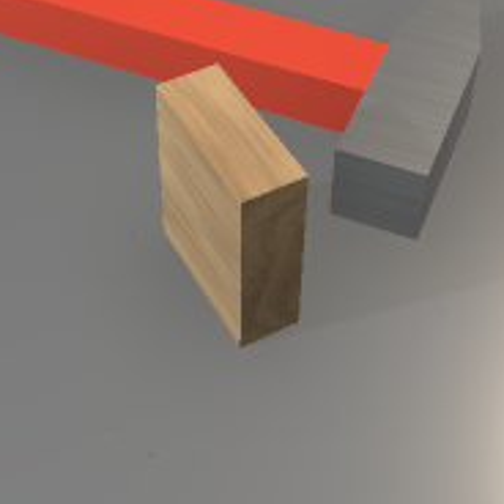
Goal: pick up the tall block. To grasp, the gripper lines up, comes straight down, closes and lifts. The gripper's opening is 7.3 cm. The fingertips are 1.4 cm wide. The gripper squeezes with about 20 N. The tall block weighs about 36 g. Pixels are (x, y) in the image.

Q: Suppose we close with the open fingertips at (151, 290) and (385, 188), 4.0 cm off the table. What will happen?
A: It's held firmly, and lifts cleanly.
